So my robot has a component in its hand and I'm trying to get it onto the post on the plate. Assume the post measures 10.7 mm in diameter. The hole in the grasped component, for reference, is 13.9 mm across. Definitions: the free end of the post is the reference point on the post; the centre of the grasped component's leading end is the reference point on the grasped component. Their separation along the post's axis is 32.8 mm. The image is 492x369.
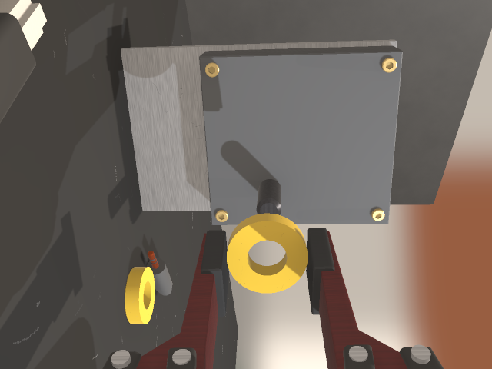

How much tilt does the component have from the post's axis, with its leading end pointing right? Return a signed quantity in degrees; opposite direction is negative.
-2
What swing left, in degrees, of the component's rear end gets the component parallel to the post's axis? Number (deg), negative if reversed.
+2
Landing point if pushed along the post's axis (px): [269, 210]
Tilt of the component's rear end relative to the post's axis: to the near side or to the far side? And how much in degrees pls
Near side, 3 degrees
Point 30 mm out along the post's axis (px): [266, 246]
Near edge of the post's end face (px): [269, 203]
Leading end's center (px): [266, 249]
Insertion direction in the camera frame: [0.05, -0.39, 0.92]
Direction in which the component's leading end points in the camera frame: [0.02, -0.34, 0.94]
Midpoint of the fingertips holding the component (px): [266, 251]
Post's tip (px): [268, 211]
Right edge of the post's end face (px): [277, 211]
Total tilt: 3 degrees
